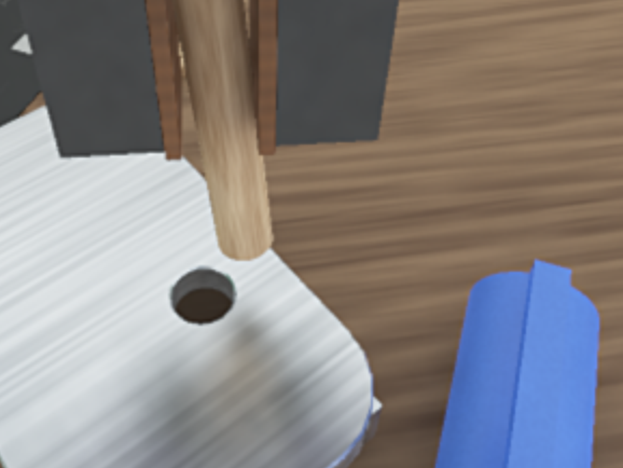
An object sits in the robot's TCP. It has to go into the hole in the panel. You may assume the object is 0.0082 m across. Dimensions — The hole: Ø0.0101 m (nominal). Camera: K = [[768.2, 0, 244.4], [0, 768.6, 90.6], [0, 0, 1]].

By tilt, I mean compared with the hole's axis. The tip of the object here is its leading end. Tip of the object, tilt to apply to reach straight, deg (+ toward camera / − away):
-6°
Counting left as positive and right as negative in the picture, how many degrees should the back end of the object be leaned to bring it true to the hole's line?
-5°
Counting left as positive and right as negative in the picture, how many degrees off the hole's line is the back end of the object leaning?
5°
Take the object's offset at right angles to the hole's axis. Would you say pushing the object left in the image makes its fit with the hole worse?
No
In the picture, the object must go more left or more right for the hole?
More left
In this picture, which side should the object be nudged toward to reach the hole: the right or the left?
It should be nudged toward the left.
